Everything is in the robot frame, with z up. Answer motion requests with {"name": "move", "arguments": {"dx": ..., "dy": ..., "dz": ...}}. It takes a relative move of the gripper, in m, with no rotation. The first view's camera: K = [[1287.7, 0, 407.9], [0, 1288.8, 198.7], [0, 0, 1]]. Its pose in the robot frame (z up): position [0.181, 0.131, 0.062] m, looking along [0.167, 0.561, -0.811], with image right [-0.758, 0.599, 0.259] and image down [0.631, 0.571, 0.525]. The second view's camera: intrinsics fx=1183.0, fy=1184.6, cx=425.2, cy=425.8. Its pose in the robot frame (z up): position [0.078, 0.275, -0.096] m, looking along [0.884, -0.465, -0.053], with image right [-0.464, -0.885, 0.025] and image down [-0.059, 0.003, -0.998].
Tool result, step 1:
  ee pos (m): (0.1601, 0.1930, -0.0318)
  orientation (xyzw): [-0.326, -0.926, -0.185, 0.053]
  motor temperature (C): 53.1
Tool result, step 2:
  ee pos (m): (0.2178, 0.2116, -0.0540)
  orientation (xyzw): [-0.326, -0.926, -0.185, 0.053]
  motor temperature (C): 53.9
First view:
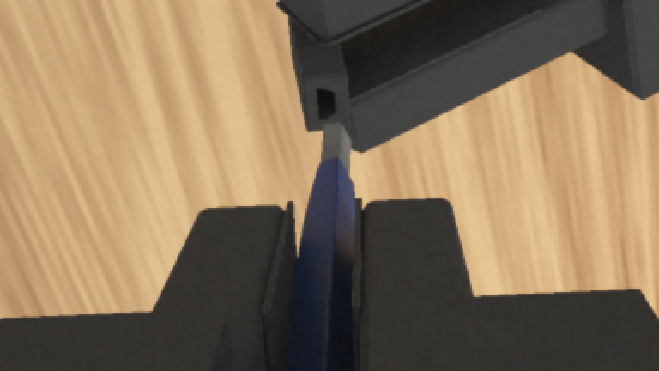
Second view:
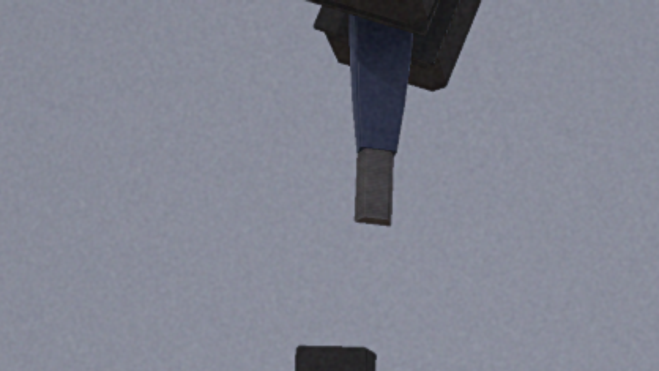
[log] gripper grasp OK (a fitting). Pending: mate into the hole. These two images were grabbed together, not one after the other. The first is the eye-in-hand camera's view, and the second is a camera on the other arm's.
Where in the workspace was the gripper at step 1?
(0.1601, 0.1930, -0.0318)
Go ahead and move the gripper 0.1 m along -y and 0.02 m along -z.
{"name": "move", "arguments": {"dx": 0.0000, "dy": -0.1000, "dz": -0.0200}}
